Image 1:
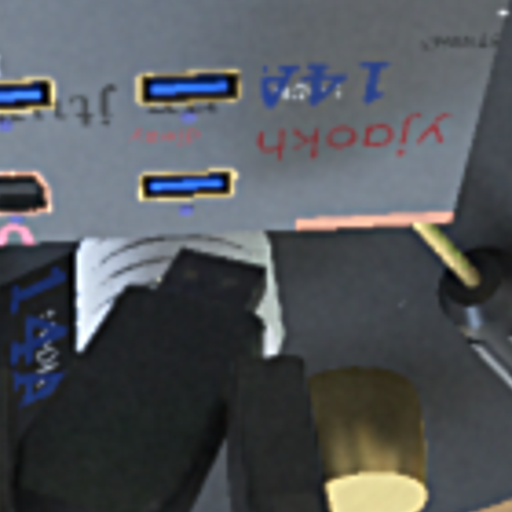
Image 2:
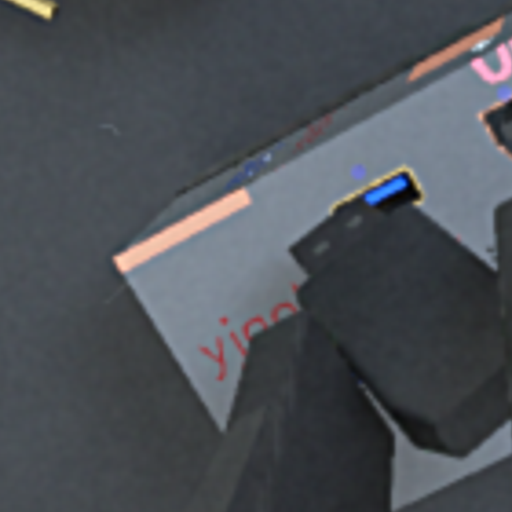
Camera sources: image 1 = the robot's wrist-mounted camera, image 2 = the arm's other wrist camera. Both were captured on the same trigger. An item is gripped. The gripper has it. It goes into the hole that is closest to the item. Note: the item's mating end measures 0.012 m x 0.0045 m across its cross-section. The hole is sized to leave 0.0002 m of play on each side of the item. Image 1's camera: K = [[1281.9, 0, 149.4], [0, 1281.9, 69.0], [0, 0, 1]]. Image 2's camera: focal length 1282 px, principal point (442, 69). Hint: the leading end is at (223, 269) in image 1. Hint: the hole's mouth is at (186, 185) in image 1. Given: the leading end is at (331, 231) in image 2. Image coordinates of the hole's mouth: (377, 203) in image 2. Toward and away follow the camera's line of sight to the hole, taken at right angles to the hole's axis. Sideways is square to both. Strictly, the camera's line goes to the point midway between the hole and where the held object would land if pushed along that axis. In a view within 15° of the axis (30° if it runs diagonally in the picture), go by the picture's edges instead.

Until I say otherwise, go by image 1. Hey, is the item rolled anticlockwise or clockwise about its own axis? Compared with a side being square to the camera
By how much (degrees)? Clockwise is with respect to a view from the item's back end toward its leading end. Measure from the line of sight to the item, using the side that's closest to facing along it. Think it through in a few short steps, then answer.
Across its leading end, its midline runs from (180, 259) to (267, 279)
Square to the camera, that would run from (184, 246) to (263, 293)
So it's rolled about 22° anticlockwise
Answer: 22° anticlockwise
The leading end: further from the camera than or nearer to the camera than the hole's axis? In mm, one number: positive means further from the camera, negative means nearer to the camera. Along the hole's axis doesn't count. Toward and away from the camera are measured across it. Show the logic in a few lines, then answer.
Image 1: leading end at (223, 269), hole at (186, 185)
Image 2: leading end at (331, 231), hole at (377, 203)
Let g be the gap along the axis, d the offset away from image 1's camera, and s the offset to the right in image 1
s ≈ 3.6 mm
In image 1 it looks 11.5 mm out along the axis: 0.77 g + 0.63 d - 0.01 s = 11.5
In image 2 it looks -3.8 mm across the axis (right is positive): -0.88 d - 0.48 s = -3.8
Solving: g = 13.1 mm, d = 2.4 mm
Answer: +2.4
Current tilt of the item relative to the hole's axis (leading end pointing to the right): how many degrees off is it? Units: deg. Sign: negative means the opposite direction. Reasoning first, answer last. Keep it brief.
Leading end at (223, 269)
30 mm back along its center line: (141, 412)
If it were straight, that would be at (249, 482)
The difference has a component of 98.8 px to the left
At about 8.79 px/mm, that's 98.8 / 8.79 = 11.2 mm
Its back end leans asin(11.2 / 30) = 22° that way, so its leading end points to the right
Answer: +22
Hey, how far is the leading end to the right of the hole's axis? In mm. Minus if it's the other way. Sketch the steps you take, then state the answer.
Leading end at (223, 269), hole at (186, 185)
Gap along the axis ≈ 13.0 mm
Pushed straight in, it lands at (214, 193)
Its miss has a component of 26.1 px to the right
Scale that way ≈ 7.23 px/mm
Offset = 26.1 / 7.23 = 3.6 mm
Answer: +3.6
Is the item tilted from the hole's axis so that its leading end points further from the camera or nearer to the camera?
Further
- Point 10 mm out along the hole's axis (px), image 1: (192, 243)
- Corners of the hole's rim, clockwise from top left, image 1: (141, 175), (232, 171), (231, 194), (141, 198)
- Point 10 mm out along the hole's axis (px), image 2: (366, 224)
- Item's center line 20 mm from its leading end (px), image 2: (390, 290)
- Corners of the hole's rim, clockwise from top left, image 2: (331, 208), (406, 168), (423, 198), (349, 237)
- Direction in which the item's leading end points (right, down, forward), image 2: [-0.43, -0.24, 0.87]
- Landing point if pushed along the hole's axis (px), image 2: (347, 203)
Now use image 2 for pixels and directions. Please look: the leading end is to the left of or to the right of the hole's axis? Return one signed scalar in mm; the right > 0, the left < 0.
-3.7
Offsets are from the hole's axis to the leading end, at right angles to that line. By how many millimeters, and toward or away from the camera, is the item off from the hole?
2.2 mm away from the camera.
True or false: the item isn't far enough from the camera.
False
